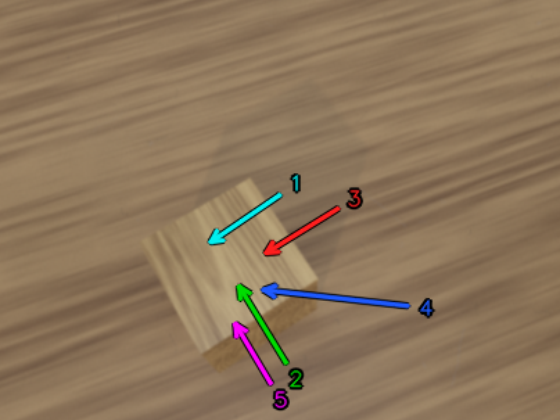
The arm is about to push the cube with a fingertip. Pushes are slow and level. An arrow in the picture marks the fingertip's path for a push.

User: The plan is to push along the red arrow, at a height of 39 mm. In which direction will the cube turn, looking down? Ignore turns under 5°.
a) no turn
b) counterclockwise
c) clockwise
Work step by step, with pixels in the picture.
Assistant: The push goes from (337, 208) to (266, 252).
In the picture, it goes mostly left.
The center of mass is at (234, 278). Projected to the push's height, it's at (232, 273).
The push's line passes through the center of mass.
Pushing left, through the center of mass, slides it with almost no turn.
Answer: a
